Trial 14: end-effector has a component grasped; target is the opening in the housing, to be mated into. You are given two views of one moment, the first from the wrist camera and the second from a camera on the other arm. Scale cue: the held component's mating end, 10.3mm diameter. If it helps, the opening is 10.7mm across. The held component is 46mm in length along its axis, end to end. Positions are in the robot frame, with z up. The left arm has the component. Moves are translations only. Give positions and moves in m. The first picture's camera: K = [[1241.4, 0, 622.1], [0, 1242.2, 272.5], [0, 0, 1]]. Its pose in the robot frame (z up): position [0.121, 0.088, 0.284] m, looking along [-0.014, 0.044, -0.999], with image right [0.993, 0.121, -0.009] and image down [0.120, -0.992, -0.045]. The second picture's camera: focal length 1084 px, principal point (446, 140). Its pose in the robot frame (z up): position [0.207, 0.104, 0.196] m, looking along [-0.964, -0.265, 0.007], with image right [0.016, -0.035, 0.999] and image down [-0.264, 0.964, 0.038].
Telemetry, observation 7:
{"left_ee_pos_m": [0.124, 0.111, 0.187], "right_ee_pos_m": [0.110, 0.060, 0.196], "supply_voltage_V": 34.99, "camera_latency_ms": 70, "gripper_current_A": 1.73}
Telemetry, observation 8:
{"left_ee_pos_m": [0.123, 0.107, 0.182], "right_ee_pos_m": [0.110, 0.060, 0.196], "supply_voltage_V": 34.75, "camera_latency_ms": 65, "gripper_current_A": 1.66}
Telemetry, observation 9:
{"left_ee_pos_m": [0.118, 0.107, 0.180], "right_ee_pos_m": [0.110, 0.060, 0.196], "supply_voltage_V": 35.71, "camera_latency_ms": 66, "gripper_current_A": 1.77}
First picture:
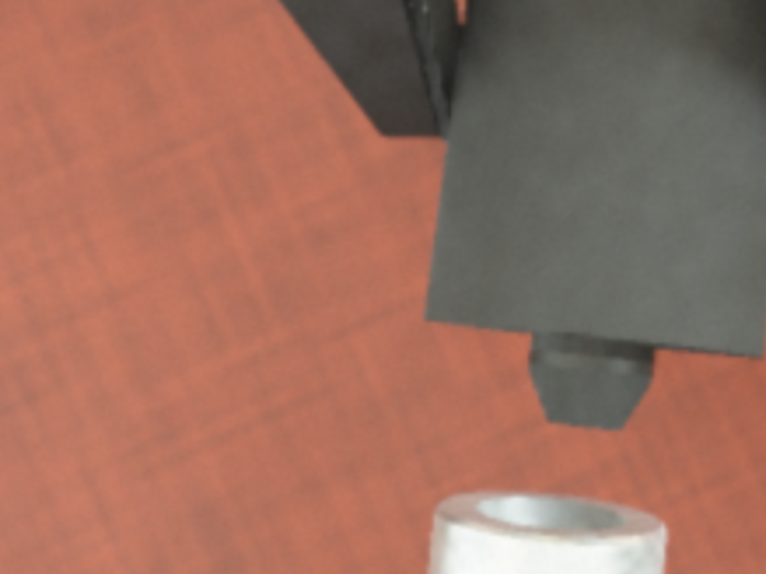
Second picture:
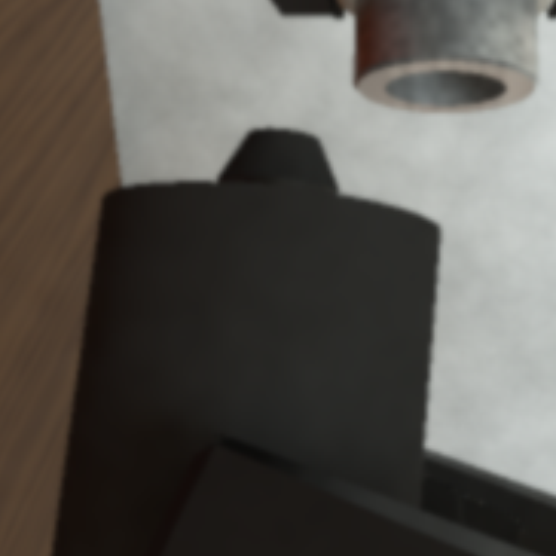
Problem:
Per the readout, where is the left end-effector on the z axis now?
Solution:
0.180

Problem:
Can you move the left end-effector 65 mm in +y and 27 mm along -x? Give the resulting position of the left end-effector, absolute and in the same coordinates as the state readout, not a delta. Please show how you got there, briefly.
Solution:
Now at [0.118, 0.107, 0.180]
Move by [-0.027, 0.065, 0.000]
x: 0.118 - 0.027 = 0.091
y: 0.107 + 0.065 = 0.172
z: 0.180 + 0.000 = 0.180
Answer: [0.091, 0.172, 0.180]
